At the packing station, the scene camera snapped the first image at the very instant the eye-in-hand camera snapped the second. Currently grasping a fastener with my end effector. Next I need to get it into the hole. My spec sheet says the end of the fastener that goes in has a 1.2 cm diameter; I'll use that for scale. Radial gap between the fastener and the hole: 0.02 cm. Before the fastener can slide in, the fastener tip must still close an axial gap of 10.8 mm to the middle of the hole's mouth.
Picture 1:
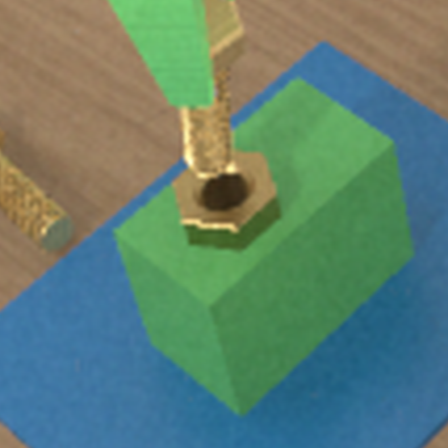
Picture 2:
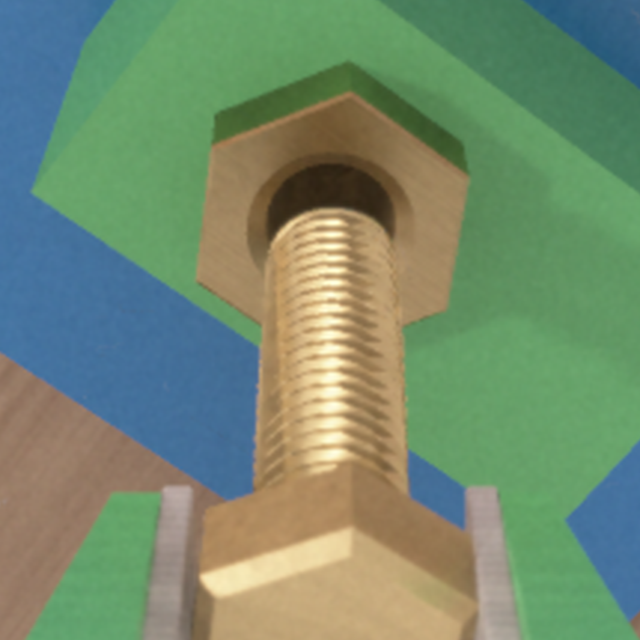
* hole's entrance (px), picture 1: [223, 186]
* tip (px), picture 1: [209, 158]
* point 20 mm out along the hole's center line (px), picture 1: [209, 134]
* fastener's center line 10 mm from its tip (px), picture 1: [207, 132]
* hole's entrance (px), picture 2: [331, 231]
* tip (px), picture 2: [332, 261]
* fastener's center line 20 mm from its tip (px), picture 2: [331, 394]
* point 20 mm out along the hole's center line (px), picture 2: [332, 325]
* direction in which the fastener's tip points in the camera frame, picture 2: [0.01, -0.49, 0.87]
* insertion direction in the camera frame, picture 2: [0.00, -0.37, 0.93]
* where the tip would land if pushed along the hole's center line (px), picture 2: [331, 214]
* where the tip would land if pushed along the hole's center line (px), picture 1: [216, 186]
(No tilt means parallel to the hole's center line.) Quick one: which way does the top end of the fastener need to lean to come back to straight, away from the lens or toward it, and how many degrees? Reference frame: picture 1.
Away from the lens, 3°
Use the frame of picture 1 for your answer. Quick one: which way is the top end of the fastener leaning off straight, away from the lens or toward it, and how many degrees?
Toward the lens, 3°
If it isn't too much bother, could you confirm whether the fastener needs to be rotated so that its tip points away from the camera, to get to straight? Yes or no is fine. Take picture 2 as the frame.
Yes
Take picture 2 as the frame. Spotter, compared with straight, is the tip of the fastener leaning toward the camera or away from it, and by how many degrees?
Toward the camera, 8°
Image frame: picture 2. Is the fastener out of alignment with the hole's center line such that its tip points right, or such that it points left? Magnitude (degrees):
right, 1°
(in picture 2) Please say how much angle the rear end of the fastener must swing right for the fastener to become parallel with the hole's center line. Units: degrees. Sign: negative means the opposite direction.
1
